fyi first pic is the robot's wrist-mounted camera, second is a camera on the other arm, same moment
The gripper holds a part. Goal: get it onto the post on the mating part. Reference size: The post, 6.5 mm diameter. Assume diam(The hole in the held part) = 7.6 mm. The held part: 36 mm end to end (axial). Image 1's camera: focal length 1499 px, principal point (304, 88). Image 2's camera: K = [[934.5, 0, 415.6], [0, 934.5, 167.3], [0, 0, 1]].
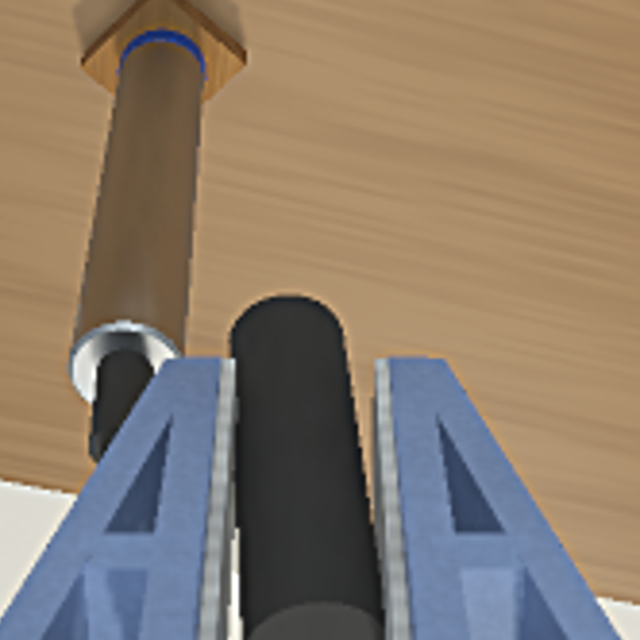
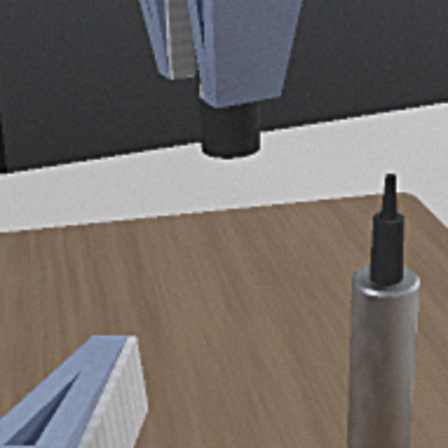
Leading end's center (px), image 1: (286, 340)
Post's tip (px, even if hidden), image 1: (109, 507)
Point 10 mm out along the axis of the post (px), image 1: (99, 583)
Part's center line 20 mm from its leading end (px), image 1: (301, 493)
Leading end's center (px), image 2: (231, 150)
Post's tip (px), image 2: (390, 175)
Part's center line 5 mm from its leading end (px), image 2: (229, 123)
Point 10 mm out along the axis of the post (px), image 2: (393, 123)
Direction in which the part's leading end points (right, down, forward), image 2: [-0.01, 0.94, 0.33]
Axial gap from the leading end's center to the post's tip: 3.4 mm
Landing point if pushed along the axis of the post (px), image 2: (231, 167)
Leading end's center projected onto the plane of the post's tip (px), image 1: (285, 317)
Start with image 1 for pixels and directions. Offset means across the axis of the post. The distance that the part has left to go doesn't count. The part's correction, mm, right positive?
-16.0 mm
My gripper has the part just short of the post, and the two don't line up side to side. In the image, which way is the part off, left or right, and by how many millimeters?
Right, 16.0 mm
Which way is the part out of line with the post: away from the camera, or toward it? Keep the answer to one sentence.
It is out of line toward the camera.
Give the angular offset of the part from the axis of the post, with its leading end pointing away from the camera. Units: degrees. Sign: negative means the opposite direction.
1
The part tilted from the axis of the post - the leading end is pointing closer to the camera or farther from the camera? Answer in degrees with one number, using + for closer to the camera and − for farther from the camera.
-1
